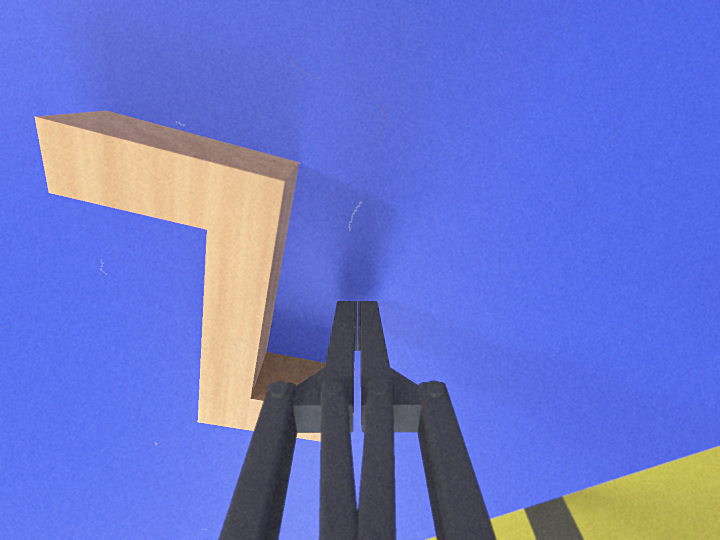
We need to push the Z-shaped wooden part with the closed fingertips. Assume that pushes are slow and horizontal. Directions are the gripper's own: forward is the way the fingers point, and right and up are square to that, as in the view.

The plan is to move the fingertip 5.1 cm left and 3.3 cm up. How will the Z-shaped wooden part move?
It slides, and turns counterclockwise by about 20° (seen from above).

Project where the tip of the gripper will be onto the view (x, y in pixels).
[214, 237]

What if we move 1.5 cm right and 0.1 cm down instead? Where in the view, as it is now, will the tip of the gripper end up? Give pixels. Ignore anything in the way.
[392, 314]
